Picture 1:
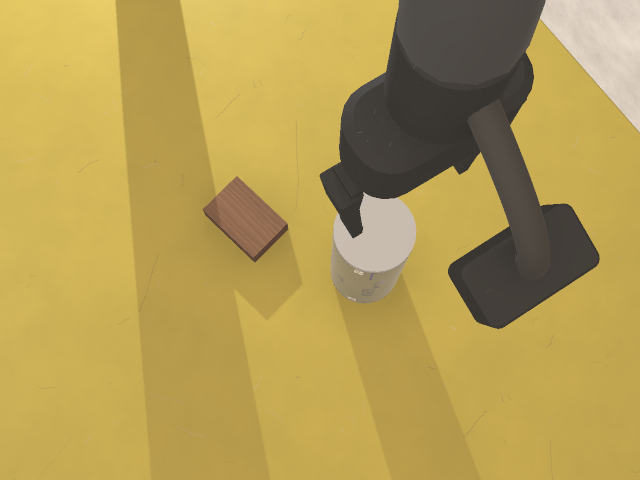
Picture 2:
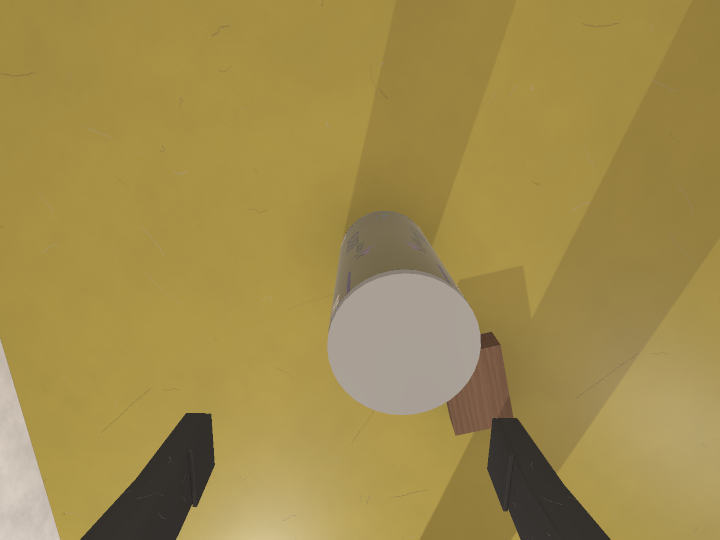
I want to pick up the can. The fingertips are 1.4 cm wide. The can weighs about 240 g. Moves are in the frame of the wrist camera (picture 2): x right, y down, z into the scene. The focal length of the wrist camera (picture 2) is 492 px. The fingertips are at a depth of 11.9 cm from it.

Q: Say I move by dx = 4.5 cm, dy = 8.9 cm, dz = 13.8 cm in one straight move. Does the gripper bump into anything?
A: No

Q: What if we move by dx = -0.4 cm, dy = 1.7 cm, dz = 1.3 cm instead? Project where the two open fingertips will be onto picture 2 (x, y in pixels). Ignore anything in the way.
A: [212, 486] and [462, 489]

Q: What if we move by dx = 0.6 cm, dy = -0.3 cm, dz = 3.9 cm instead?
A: [268, 387] and [476, 390]
